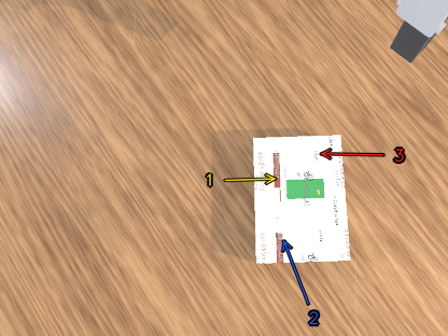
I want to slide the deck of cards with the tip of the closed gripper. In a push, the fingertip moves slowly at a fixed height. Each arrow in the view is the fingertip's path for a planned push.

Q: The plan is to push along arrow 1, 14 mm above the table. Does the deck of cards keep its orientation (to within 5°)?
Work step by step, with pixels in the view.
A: The push goes from (224, 180) to (274, 178).
In the view, it goes mostly right.
The center of mass is at (298, 199).
The push's line passes above the center of mass.
Pushing right, above the center of mass, turns it clockwise.
Answer: No
